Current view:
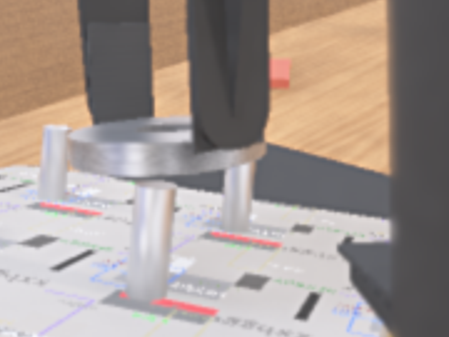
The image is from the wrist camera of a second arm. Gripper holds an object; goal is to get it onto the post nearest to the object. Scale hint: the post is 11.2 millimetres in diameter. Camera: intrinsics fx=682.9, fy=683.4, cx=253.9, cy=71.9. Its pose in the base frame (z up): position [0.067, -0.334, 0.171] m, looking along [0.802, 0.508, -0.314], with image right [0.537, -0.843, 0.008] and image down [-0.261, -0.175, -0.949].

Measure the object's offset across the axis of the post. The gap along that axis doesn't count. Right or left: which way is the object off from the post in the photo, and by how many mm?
Right, 3 mm
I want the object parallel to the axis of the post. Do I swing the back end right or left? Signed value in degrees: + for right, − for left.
8
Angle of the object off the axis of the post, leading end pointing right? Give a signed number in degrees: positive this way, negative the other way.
8
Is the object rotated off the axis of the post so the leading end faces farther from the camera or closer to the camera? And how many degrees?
1 degree farther
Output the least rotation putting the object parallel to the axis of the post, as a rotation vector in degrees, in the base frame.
[5, 6, -2]
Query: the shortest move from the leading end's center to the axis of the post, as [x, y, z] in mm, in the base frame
[-5.7, -1.0, 1.8]
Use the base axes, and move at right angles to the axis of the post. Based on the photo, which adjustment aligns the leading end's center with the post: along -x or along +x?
-x
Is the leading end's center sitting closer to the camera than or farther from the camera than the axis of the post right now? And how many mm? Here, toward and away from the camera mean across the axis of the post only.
Unclear from this view: somewhere between 1 mm closer and 13 mm farther. I'd look again from closer, or from another side.
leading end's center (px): [169, 156]
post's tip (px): [156, 184]
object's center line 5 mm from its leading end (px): [168, 138]
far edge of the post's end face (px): [156, 180]
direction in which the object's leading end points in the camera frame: [0.04, 1.00, 0.06]
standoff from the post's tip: 7 mm
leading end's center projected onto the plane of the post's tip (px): [167, 181]
